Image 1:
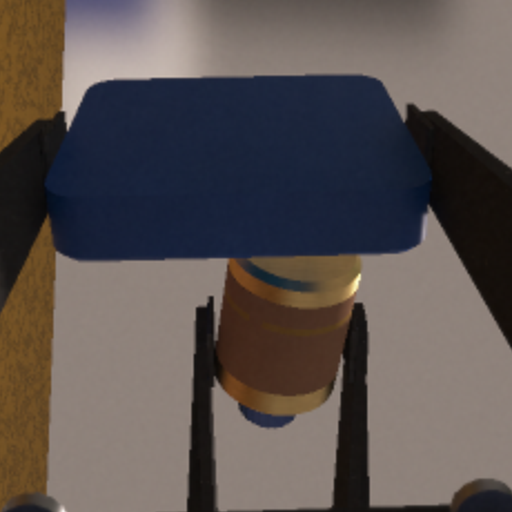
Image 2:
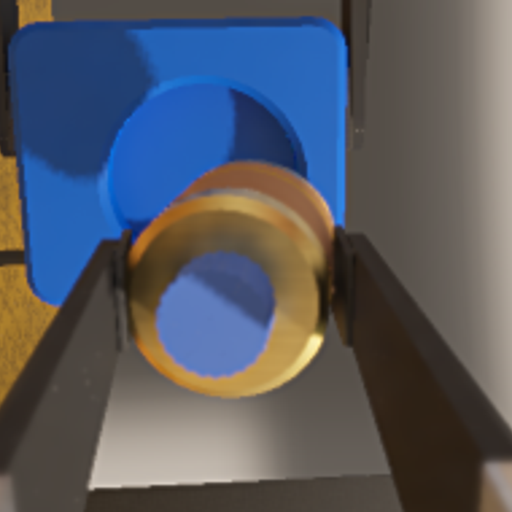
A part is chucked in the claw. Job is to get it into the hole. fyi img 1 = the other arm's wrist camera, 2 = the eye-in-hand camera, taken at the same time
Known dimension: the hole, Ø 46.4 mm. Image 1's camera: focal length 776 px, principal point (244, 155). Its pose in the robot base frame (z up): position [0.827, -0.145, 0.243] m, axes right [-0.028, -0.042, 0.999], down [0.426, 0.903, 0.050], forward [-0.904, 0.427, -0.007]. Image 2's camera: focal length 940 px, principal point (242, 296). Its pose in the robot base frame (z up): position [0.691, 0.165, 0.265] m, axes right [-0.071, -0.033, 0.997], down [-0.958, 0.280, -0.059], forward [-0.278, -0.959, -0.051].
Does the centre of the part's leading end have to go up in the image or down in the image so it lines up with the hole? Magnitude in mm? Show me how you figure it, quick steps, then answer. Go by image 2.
Leading end at (252, 242), hole at (203, 182)
Gap along the axis ≈ 25.7 mm
Pushed straight in, it lands at (249, 218)
Its miss has a component of 36.2 px down in the image
Scale that way ≈ 4.11 px/mm
Offset = 36.2 / 4.11 = 8.8 mm
Answer: up, 8.8 mm
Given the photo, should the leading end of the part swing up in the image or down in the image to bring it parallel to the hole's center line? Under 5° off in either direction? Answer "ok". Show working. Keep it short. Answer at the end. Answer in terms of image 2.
Leading end at (252, 242)
50 mm back along its center line: (219, 311)
If it were straight, that would be at (262, 309)
The difference has a component of 2.5 px down in the image
At about 5.79 px/mm, that's 2.5 / 5.79 = 0.4 mm
Its tail end leans asin(0.4 / 50) = 0° that way
Answer: ok
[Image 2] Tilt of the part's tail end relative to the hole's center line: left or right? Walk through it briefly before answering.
Leading end at (252, 242)
50 mm back along its center line: (219, 311)
If it were straight, that would be at (262, 309)
The difference has a component of 43.5 px left
At about 6.05 px/mm, that's 43.5 / 6.05 = 7.2 mm
Its tail end leans asin(7.2 / 50) = 8° that way, so its leading end points right
Answer: left
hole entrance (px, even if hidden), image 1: (258, 179)
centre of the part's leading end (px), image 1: (297, 247)
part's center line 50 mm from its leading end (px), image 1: (270, 388)
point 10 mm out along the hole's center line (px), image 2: (202, 189)
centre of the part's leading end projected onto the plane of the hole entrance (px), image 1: (298, 162)
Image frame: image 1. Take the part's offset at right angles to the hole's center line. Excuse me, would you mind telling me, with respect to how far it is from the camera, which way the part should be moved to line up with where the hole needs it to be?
Nearer the camera
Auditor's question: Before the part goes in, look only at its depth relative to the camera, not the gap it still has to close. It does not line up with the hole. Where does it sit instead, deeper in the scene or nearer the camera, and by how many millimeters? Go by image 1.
Deeper in the scene, 9.7 mm
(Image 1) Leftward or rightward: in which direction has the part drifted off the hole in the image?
Rightward
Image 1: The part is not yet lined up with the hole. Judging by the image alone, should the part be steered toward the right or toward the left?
Toward the left
